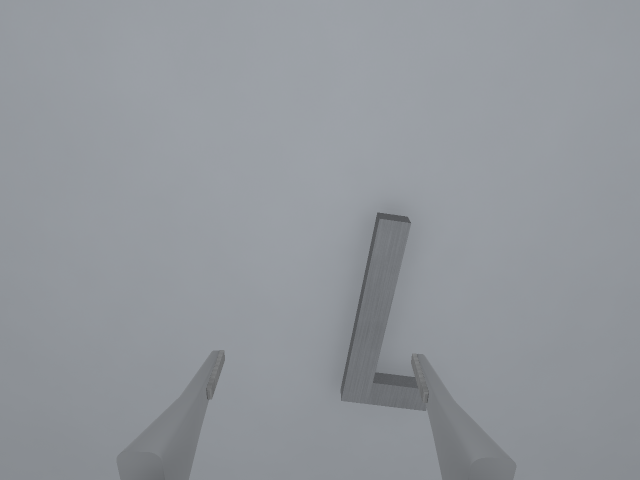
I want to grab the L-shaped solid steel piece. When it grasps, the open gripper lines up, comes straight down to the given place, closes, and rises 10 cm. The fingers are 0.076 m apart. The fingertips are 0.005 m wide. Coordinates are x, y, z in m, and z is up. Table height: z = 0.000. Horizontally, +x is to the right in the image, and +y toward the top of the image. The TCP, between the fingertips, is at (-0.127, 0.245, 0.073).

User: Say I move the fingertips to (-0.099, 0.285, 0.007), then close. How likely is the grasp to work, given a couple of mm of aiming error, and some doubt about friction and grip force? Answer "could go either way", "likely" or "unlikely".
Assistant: unlikely

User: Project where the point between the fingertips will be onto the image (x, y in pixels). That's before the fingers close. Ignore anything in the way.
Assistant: (373, 212)

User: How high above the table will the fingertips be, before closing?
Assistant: 0.007 m

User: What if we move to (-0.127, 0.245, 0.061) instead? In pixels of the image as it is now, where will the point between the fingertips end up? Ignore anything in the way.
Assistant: (318, 340)

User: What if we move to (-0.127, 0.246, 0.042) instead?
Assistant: (318, 313)
